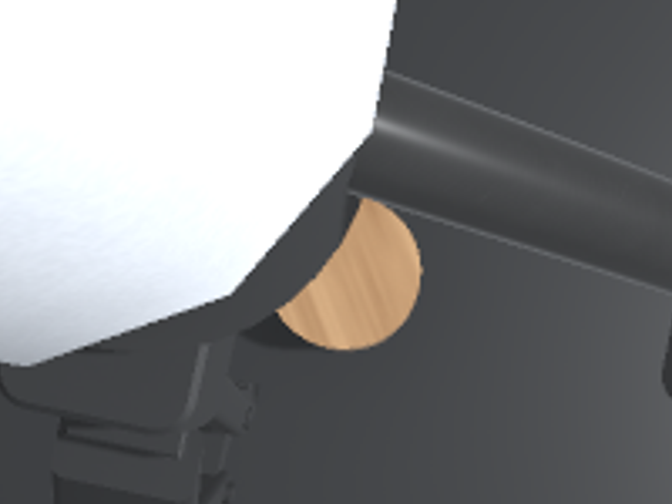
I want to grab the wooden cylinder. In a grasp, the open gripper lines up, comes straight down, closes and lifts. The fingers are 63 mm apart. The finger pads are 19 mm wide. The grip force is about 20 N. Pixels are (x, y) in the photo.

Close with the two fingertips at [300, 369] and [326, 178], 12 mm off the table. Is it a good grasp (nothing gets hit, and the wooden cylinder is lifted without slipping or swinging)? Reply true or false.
true
